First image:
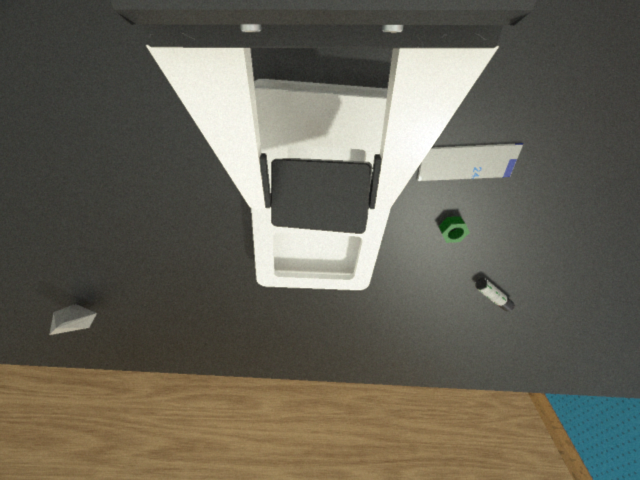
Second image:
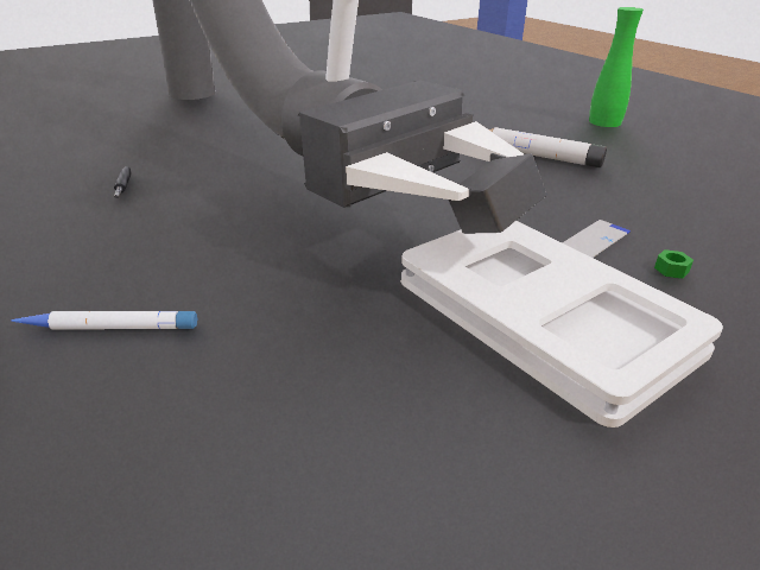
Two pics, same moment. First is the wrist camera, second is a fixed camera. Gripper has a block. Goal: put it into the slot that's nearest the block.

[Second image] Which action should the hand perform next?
Swing the block's tail end 27 degrees right and 4 degrees to the near side, pivoting on its leading end. Roll it 4 degrees clockwise, as seen from its tail end. Move the block 4.1 mm right and 2.9 mm to the near side. Then slide it straight in.
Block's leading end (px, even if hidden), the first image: (327, 190)
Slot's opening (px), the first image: (325, 172)
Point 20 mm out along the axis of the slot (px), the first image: (326, 192)
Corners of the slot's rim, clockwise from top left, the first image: (287, 144), (367, 149), (358, 198), (286, 193)
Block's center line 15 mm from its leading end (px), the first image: (321, 194)
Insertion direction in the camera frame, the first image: [-0.01, -0.64, 0.77]
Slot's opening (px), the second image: (505, 262)
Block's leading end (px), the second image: (504, 214)
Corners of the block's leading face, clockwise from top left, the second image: (462, 234), (507, 198), (547, 195), (501, 232)
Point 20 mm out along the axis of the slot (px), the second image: (511, 228)
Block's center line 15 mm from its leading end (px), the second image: (494, 188)
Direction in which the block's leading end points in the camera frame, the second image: [0.42, 0.85, 0.32]
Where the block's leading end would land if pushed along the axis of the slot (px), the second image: (498, 258)
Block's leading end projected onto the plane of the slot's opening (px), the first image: (325, 164)

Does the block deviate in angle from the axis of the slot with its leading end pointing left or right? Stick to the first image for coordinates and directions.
Right

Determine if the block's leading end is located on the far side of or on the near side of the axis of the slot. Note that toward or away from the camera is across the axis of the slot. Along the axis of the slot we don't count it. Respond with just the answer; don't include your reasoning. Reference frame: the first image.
Near side

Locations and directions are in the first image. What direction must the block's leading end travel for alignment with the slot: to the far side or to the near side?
Far side

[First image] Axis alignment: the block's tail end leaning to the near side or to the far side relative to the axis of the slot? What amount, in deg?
Near side, 26 degrees

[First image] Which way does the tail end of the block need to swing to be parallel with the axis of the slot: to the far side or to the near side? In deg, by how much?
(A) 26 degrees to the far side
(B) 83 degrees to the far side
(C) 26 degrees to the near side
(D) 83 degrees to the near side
A

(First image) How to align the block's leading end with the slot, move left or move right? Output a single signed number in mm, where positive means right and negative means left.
-0.6
